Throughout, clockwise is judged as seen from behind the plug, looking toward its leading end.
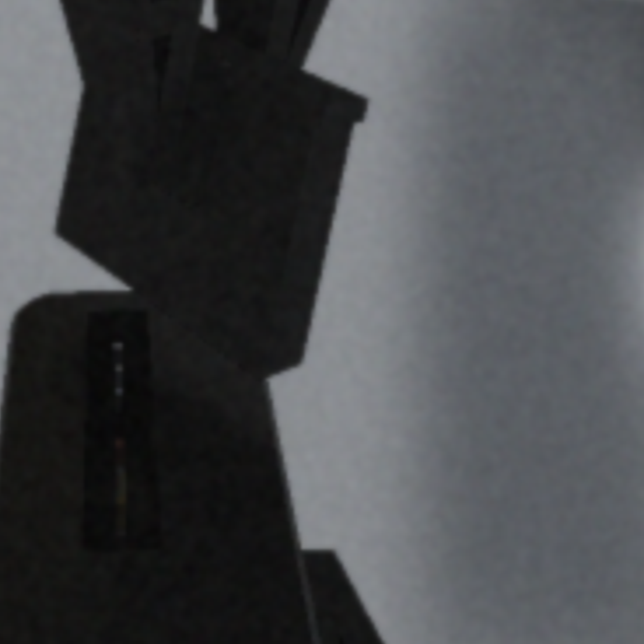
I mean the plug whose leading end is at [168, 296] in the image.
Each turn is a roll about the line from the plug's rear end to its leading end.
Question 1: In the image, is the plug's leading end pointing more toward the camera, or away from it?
Away

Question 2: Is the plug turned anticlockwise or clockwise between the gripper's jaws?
Anticlockwise

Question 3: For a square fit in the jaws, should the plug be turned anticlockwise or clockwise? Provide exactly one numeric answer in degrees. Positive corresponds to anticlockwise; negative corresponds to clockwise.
-2
